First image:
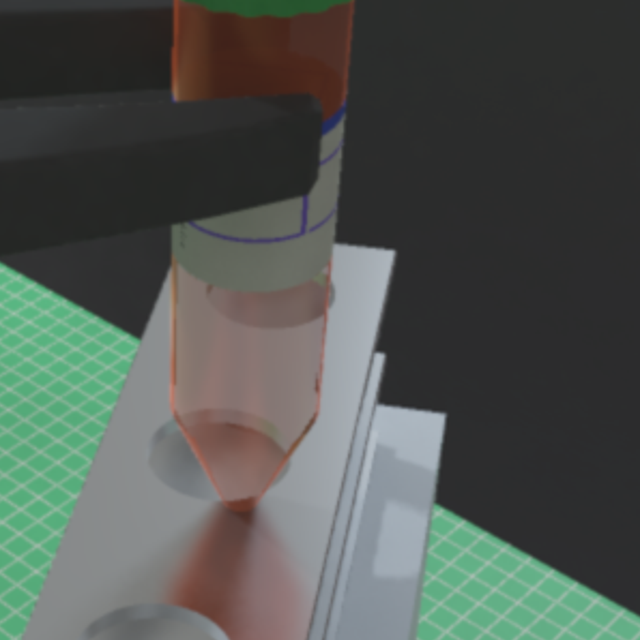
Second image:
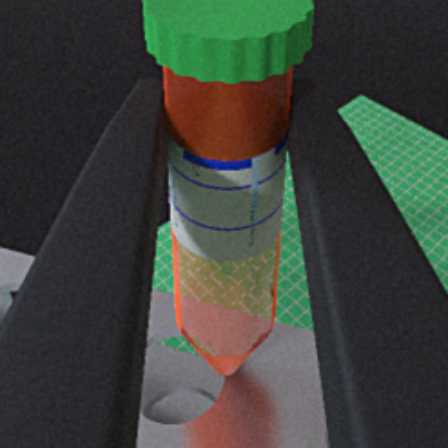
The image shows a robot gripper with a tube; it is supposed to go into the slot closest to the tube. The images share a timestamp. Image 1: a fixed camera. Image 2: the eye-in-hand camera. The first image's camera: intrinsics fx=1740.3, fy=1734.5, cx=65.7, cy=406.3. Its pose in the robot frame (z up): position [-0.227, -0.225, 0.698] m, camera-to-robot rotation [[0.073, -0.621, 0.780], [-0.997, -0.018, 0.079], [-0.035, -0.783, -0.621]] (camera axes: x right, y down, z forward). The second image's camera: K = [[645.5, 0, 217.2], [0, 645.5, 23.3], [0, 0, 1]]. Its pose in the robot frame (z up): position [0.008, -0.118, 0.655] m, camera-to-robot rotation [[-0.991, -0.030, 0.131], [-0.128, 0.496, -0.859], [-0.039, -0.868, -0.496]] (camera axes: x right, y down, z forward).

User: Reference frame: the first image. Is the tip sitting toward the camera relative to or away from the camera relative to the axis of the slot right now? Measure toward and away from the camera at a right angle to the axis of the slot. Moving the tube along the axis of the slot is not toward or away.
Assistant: toward
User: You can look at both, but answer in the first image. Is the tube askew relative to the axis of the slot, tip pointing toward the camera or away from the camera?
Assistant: away
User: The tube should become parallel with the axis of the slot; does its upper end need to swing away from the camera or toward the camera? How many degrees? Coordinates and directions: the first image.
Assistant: 2° away
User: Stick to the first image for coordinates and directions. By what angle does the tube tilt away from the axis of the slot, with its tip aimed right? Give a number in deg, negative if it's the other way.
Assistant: 0
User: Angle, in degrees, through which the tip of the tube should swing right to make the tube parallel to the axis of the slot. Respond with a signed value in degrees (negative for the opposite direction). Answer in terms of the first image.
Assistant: 0
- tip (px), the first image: (240, 499)
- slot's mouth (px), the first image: (219, 453)
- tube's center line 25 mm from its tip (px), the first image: (244, 401)
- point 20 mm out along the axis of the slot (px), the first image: (221, 374)
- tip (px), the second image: (225, 364)
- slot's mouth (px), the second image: (175, 373)
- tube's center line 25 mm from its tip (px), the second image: (225, 309)
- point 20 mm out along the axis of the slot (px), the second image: (170, 330)
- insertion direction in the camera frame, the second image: [0.04, 0.87, 0.50]
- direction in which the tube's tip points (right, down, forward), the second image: [0.00, 0.87, 0.49]
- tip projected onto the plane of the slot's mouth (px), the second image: (225, 365)
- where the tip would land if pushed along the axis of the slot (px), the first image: (240, 500)
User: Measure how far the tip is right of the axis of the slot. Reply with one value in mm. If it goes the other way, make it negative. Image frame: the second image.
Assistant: 14.8
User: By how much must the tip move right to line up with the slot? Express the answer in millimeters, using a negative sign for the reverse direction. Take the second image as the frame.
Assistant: -14.8
